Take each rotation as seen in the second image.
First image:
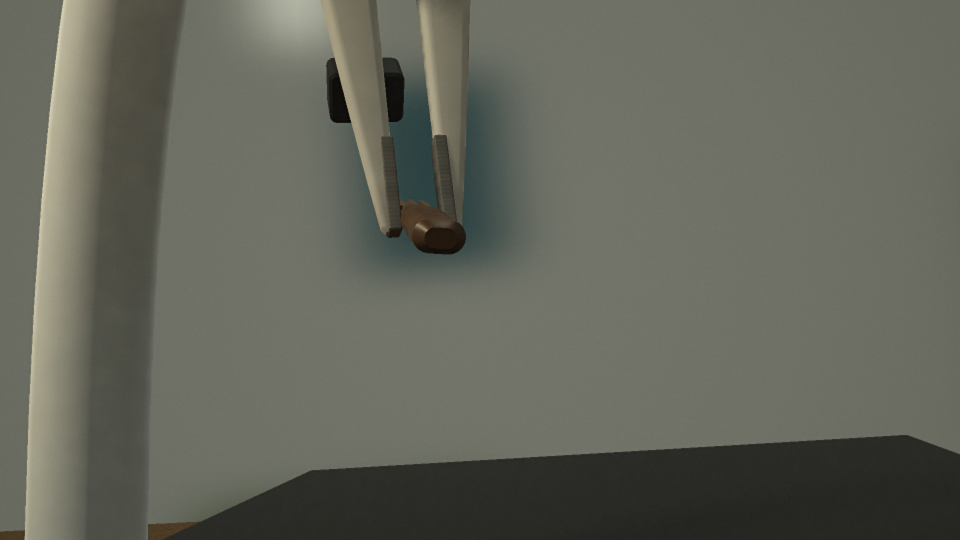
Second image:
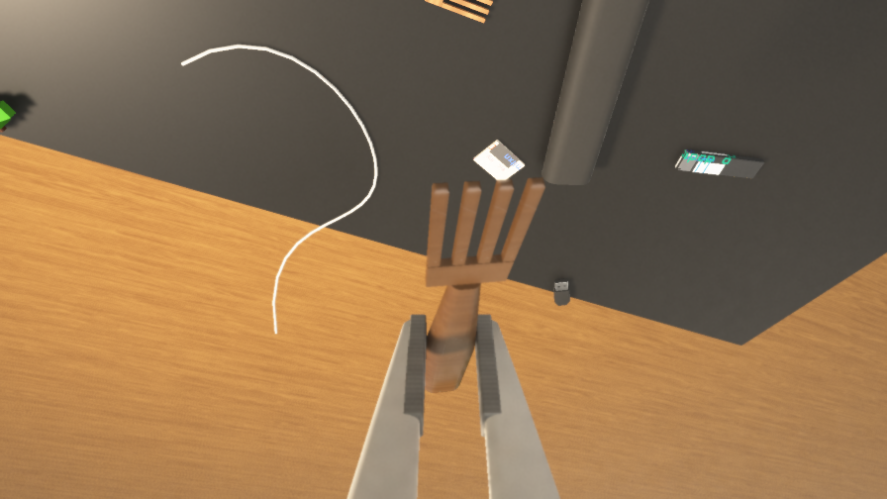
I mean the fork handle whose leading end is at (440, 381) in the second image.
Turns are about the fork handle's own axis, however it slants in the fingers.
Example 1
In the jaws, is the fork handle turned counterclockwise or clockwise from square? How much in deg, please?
Counterclockwise, 6°
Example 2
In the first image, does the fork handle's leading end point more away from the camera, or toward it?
Toward
